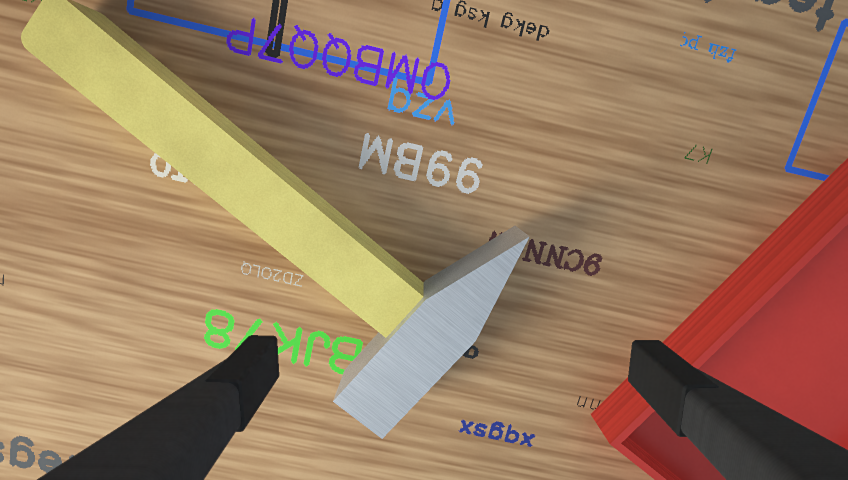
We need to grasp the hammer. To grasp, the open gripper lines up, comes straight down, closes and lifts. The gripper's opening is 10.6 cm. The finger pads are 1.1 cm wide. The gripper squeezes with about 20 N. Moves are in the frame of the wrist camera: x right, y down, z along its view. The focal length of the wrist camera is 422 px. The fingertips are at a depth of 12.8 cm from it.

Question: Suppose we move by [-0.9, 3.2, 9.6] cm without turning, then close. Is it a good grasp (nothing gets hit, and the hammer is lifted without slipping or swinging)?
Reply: No

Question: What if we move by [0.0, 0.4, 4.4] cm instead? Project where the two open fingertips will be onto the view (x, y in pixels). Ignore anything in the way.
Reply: [315, 337] and [577, 340]

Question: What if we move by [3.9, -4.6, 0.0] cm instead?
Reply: [406, 204] and [756, 208]

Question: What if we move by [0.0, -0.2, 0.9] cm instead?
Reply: [288, 343] and [615, 347]

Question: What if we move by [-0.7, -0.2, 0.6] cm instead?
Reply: [263, 344] and [598, 348]

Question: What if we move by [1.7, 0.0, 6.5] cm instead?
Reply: [365, 317] and [596, 320]

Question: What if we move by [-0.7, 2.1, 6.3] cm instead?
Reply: [311, 364] and [546, 367]
